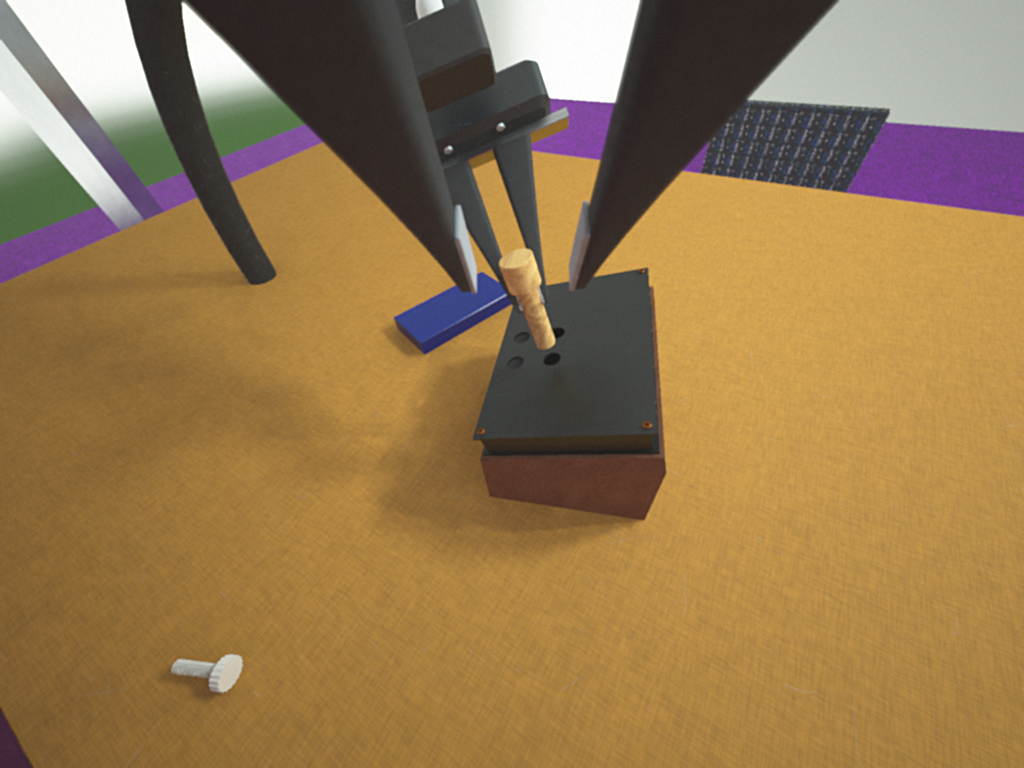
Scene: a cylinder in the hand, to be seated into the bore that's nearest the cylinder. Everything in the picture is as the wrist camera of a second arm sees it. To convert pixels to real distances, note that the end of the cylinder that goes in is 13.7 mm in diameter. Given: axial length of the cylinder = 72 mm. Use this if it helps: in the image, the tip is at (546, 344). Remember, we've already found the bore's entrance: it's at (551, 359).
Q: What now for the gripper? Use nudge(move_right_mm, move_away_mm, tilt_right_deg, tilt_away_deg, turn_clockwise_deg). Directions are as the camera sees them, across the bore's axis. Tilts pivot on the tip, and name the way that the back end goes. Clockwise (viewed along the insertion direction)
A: nudge(0.0, 0.0, 0, 0, 0)
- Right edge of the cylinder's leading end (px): (553, 342)
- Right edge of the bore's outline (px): (560, 355)
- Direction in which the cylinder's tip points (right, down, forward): [0.32, 0.66, 0.68]
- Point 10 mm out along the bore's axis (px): (548, 349)
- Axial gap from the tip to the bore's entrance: 1.5 cm
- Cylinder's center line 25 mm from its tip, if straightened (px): (536, 318)
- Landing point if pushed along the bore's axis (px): (551, 359)
